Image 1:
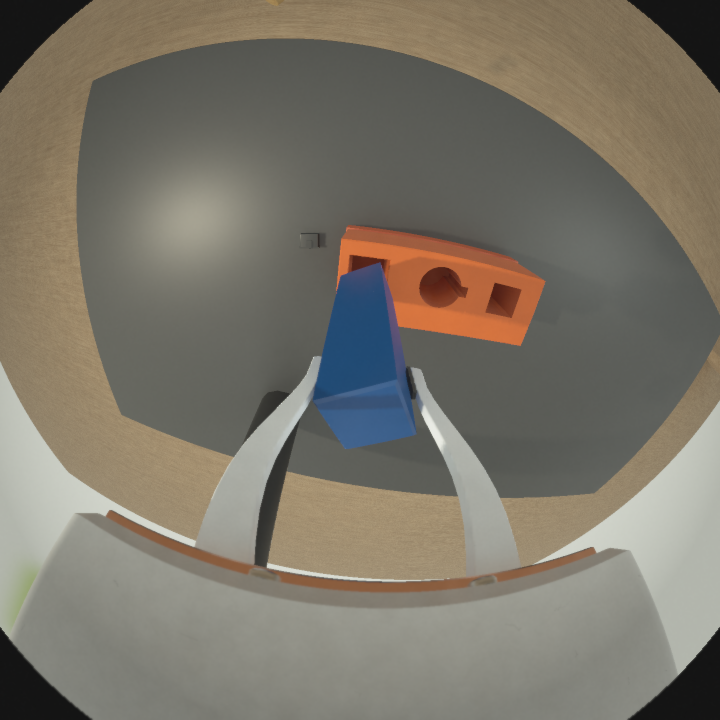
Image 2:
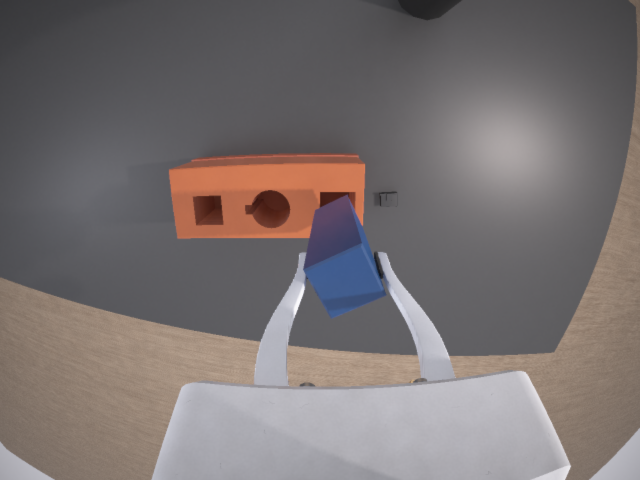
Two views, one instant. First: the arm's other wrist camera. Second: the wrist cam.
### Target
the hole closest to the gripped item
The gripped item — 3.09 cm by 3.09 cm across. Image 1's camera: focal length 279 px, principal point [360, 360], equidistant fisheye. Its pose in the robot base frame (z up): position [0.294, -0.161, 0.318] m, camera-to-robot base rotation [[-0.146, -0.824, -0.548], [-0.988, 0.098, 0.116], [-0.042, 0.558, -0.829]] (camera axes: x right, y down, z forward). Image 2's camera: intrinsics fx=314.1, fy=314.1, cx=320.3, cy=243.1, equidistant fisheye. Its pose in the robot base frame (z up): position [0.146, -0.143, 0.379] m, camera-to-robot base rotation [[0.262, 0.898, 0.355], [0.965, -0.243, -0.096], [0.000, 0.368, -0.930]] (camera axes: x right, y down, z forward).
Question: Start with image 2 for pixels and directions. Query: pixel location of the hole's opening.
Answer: [337, 209]

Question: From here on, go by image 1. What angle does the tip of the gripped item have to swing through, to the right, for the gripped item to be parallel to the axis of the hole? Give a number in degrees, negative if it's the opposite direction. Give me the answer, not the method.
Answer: 1

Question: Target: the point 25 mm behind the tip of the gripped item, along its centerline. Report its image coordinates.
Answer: [367, 300]

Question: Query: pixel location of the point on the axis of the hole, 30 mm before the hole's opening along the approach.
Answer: [367, 287]

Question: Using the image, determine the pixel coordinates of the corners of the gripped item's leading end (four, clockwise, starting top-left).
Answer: [342, 275], [379, 263], [390, 297], [356, 307]

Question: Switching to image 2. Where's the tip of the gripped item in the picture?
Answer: [338, 217]

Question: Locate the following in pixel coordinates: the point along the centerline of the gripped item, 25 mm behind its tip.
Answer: [339, 225]

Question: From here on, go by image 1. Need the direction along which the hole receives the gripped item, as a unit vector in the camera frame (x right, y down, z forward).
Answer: [0.04, -0.56, 0.83]

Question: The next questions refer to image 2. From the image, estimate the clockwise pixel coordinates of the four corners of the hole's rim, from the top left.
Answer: [319, 192], [355, 192], [354, 225], [319, 225]

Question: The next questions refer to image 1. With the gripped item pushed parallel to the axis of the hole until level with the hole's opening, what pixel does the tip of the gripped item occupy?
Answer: [367, 276]

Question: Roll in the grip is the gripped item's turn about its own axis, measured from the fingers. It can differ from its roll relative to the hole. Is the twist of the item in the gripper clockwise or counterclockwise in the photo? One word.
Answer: counterclockwise

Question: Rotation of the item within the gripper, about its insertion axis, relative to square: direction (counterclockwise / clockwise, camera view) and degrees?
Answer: counterclockwise, 27°

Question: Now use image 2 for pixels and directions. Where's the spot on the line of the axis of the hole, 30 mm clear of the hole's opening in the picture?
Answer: [339, 218]

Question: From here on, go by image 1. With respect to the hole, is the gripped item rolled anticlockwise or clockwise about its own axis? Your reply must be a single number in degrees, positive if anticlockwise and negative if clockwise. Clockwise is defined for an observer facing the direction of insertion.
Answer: 27

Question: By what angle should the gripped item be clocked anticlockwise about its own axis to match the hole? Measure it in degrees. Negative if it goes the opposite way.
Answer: -27

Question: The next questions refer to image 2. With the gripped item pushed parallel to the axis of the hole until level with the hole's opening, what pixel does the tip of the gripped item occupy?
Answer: [337, 209]

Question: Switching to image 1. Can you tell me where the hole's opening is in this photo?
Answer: [367, 276]

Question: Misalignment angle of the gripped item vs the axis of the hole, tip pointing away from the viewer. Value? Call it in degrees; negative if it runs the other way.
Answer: -3

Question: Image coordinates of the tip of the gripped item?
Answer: [367, 286]
